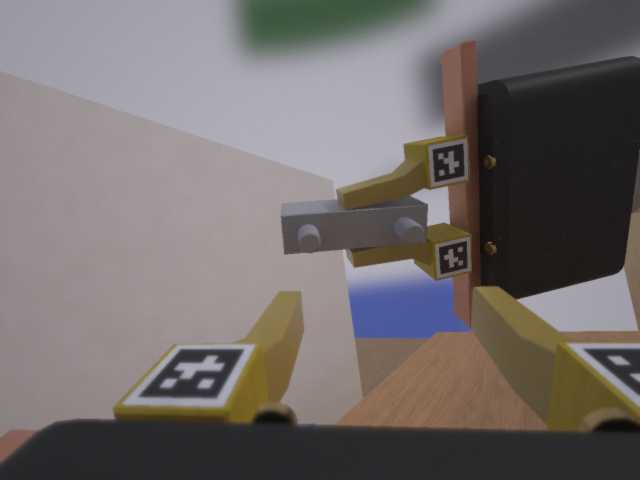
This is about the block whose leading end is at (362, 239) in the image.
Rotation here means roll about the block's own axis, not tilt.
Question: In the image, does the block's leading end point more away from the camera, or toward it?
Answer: toward
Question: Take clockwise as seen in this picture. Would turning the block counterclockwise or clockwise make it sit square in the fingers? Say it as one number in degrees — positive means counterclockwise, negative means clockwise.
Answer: 6.9
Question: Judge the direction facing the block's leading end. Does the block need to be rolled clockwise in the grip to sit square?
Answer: no
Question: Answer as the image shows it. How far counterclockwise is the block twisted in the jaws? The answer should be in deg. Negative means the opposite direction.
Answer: -6.9
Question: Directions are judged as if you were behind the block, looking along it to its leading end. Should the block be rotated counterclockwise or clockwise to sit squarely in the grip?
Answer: clockwise
